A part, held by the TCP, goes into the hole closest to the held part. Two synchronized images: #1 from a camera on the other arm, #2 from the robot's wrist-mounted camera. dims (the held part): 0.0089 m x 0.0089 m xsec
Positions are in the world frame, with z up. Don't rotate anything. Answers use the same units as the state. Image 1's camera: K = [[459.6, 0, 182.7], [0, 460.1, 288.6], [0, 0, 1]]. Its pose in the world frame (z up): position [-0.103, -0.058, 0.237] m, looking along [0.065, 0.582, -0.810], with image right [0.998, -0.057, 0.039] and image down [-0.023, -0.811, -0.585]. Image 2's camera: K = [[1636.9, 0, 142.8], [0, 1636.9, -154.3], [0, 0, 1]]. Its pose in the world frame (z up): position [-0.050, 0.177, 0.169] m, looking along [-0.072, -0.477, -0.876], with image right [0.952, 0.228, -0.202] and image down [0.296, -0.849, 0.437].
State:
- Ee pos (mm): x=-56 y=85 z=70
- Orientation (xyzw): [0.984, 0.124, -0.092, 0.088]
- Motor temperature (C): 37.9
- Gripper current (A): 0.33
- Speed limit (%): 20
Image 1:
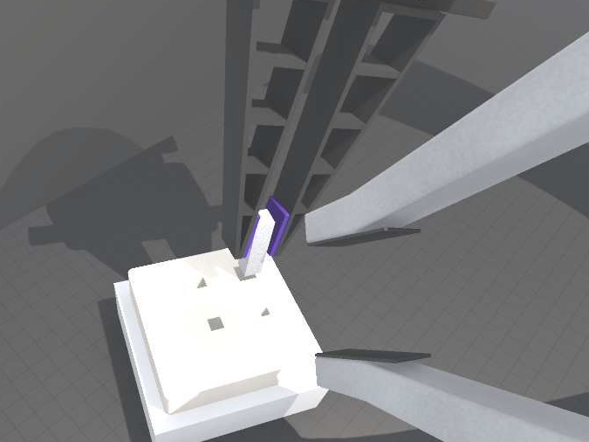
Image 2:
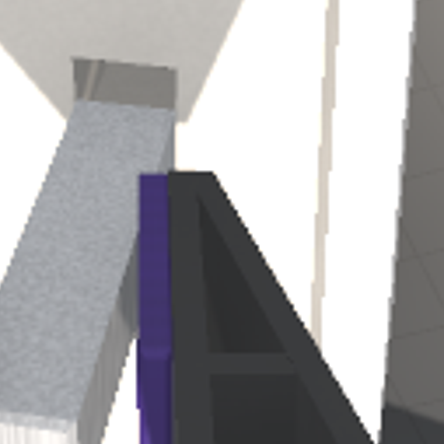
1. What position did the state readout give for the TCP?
x=-56 y=85 z=70

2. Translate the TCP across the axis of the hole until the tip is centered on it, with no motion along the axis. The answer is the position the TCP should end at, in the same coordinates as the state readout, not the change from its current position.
x=-57 y=86 z=70

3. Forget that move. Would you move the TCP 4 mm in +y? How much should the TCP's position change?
x=0 y=4 z=0
